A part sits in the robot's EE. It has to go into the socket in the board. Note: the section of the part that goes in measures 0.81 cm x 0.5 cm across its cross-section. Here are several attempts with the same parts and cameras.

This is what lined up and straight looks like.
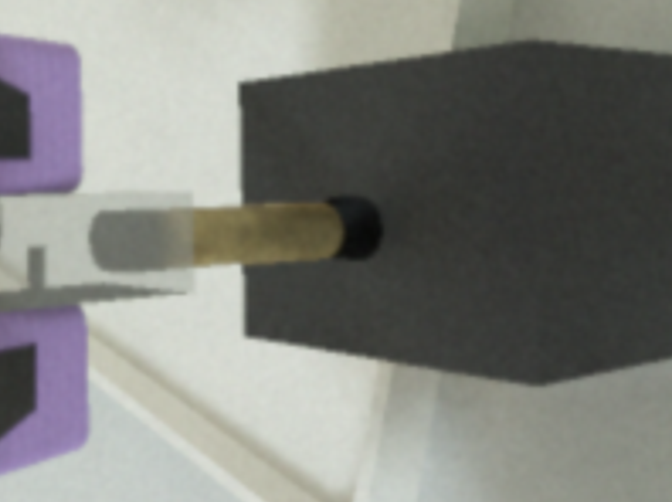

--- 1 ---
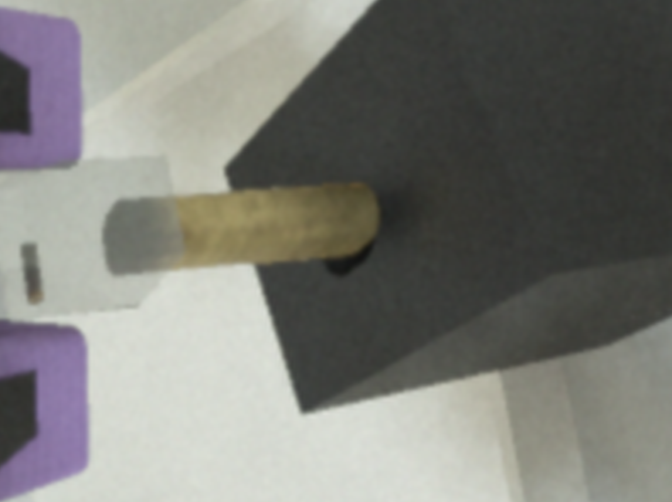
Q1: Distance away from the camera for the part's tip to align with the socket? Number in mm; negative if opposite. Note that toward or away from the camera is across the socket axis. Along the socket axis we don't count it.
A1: +4.4

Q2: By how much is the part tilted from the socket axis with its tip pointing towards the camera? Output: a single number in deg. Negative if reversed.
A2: +7

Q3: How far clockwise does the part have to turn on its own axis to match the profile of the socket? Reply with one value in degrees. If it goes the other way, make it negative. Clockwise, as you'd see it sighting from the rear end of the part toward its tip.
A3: -3

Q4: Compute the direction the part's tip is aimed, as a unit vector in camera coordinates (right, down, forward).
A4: [0.93, -0.06, 0.37]

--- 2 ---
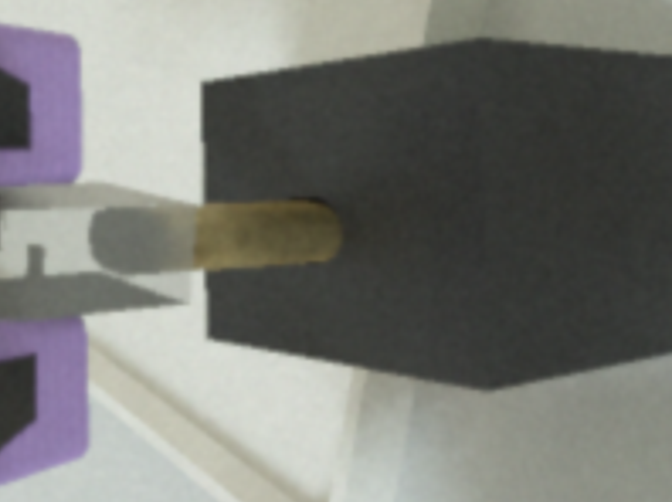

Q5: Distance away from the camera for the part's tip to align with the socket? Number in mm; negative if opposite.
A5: +1.3

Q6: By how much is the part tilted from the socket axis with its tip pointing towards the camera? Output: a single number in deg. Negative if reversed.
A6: -1

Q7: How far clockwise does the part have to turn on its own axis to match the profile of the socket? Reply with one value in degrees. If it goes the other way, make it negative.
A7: -8

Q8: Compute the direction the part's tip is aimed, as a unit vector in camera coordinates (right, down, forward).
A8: [0.80, -0.02, 0.60]

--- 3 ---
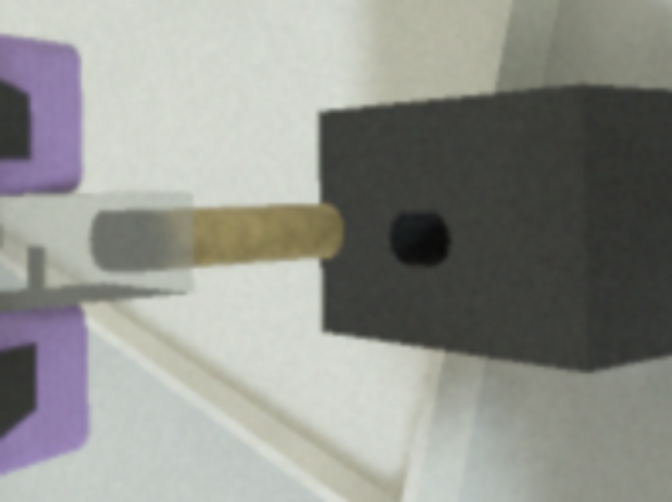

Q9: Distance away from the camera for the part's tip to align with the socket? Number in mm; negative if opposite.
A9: +8.3

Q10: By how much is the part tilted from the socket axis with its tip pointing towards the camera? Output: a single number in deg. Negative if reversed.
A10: 0

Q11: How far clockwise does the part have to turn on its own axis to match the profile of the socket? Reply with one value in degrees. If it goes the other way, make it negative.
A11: 0

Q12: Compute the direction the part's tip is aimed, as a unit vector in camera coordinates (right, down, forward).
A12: [0.81, -0.02, 0.59]

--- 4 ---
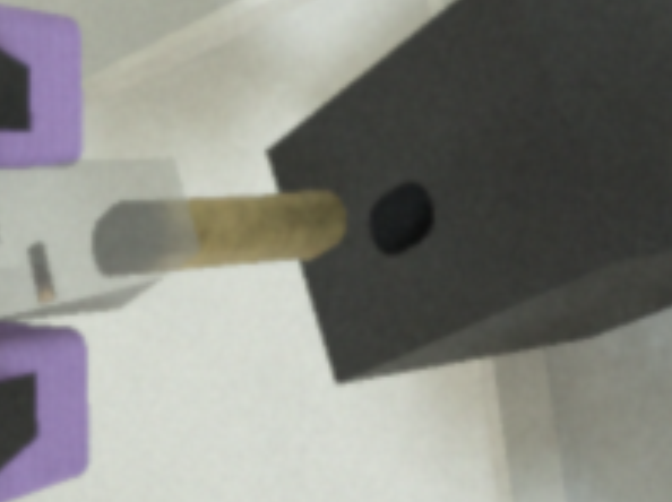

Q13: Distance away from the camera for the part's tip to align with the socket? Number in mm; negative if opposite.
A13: -0.1

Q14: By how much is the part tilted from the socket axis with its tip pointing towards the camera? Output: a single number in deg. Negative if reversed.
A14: 0

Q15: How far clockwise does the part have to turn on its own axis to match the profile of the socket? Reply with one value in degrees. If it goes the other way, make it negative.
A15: 0

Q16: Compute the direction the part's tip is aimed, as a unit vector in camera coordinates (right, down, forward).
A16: [0.82, -0.04, 0.57]

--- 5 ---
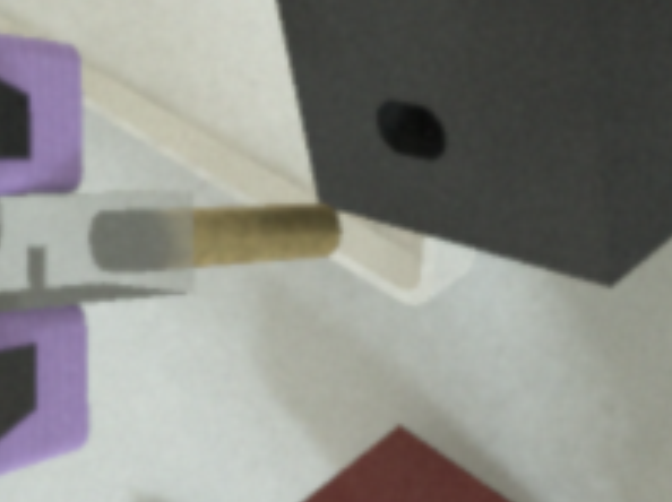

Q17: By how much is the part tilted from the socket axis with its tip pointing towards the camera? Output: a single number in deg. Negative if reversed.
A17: -11

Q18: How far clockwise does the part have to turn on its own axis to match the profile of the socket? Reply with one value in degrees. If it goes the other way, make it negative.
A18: +11

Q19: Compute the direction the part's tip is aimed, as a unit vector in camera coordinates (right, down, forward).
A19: [0.80, -0.02, 0.60]

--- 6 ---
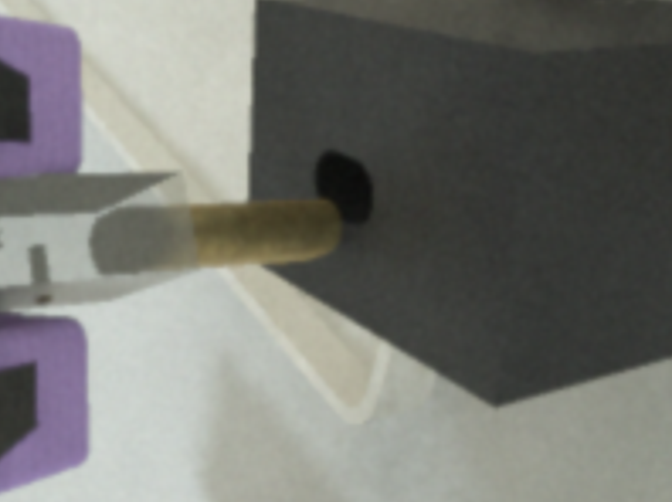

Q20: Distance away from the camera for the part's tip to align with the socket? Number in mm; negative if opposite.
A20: -3.5

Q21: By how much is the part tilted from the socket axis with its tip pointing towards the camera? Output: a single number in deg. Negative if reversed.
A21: -9

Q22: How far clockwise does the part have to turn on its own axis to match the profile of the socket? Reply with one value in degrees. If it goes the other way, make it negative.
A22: +29

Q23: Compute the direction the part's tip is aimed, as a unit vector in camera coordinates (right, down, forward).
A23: [0.80, -0.02, 0.60]

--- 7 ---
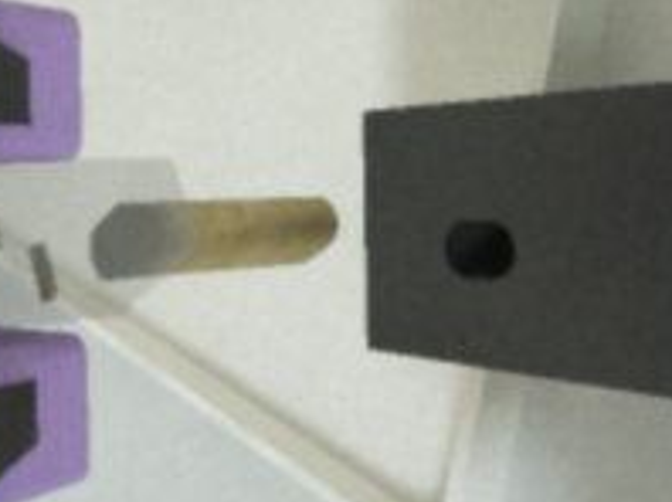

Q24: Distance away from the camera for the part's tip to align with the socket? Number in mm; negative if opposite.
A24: -2.4

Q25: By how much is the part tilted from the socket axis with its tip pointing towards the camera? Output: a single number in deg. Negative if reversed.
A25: -1

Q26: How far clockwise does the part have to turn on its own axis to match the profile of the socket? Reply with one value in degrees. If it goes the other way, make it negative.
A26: +28

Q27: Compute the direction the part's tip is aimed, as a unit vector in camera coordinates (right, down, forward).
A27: [0.79, -0.02, 0.61]
